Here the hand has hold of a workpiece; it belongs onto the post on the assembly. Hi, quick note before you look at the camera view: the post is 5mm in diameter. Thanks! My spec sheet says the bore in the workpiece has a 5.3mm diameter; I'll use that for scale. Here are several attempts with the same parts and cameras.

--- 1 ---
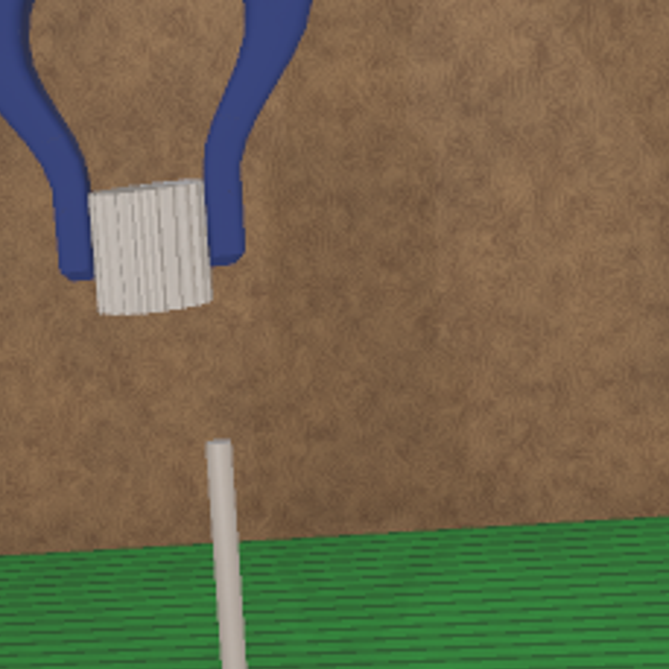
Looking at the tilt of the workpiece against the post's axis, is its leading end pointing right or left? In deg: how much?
0°
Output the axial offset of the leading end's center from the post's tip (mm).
27.5 mm

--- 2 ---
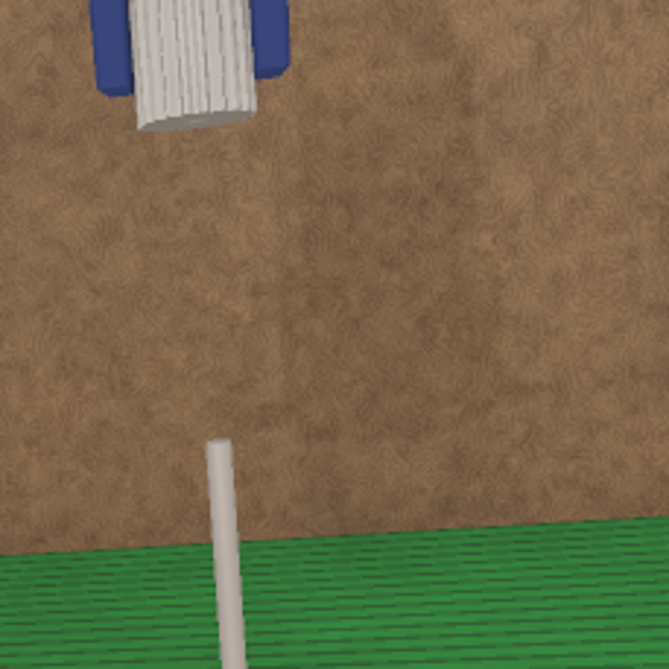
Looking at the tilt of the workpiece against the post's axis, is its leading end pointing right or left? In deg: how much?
0°
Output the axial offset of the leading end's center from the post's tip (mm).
61.3 mm
